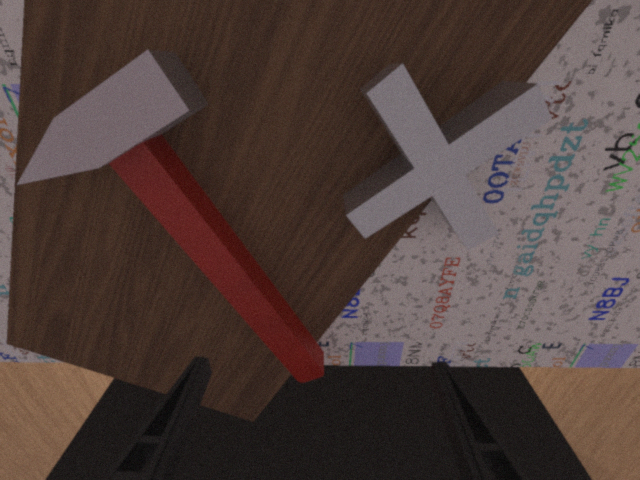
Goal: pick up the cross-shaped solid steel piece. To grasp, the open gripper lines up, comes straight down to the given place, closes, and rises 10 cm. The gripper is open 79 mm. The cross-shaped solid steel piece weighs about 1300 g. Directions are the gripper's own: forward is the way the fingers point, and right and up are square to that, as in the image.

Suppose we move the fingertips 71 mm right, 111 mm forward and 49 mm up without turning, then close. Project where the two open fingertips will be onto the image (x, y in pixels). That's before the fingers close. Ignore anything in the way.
[376, 152] and [508, 154]

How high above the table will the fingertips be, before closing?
24 mm

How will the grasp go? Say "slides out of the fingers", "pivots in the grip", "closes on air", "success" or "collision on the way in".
success
